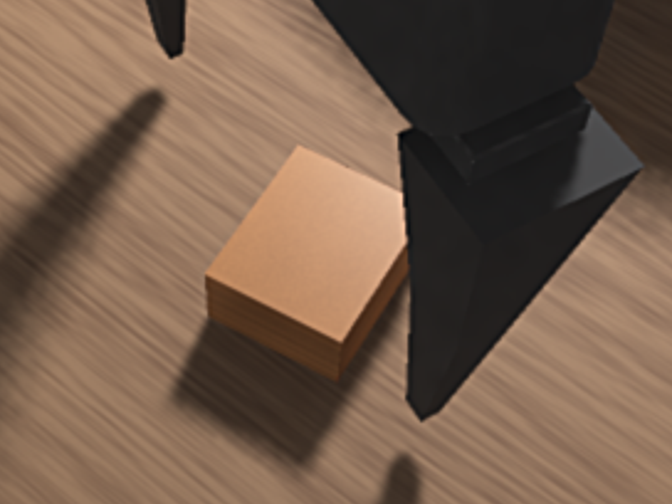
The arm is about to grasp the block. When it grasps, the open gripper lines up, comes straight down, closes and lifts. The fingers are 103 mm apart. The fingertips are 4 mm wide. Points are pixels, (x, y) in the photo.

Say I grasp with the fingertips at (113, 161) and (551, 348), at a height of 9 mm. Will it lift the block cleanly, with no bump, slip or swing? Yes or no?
Yes
